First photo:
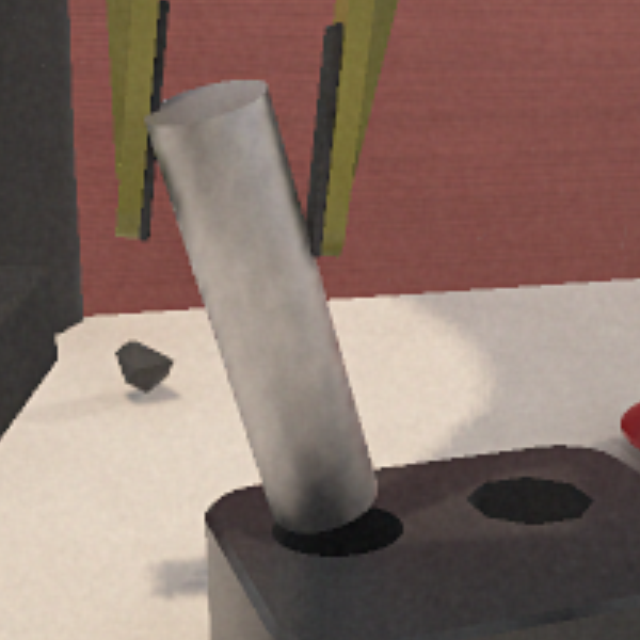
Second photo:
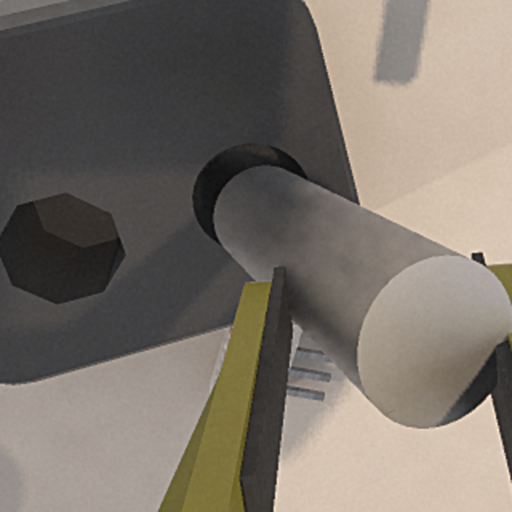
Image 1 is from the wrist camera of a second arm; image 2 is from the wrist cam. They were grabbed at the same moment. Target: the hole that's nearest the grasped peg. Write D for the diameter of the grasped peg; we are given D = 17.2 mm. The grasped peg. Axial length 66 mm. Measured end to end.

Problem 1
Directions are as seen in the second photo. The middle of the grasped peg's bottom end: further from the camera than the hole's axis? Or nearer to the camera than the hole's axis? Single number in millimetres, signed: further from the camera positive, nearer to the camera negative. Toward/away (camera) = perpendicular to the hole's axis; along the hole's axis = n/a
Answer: 1.2
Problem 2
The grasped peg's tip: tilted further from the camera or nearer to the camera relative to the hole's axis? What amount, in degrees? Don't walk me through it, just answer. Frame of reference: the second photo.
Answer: Further, 10.8 deg
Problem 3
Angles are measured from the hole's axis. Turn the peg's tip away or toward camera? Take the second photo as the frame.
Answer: toward
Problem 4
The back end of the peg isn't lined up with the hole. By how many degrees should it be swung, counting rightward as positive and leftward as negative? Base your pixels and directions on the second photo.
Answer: -13.9°
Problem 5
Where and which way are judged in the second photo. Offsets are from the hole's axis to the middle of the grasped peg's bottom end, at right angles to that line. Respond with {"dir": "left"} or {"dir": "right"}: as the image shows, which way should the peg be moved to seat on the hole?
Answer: {"dir": "left"}
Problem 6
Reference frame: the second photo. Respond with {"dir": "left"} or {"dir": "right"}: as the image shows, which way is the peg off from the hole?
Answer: {"dir": "right"}
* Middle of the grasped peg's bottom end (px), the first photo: [325, 498]
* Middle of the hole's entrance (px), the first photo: [337, 528]
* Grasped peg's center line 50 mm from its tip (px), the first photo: [238, 208]
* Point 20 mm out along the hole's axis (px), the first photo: [335, 407]
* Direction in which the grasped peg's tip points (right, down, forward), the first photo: [0.21, 0.87, 0.44]
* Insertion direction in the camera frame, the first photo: [0.00, 0.97, 0.25]
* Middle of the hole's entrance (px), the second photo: [252, 198]
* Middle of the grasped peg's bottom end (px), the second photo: [263, 214]
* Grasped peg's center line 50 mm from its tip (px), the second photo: [376, 296]
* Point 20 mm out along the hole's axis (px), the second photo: [253, 247]
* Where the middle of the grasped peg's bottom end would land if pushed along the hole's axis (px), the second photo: [263, 204]
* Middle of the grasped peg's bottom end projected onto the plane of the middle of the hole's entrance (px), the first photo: [325, 526]
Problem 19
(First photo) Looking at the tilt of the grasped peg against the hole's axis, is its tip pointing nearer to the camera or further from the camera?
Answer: Further
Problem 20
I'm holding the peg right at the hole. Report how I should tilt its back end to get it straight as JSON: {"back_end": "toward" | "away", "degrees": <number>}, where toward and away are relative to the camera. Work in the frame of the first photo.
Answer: {"back_end": "away", "degrees": 11.8}
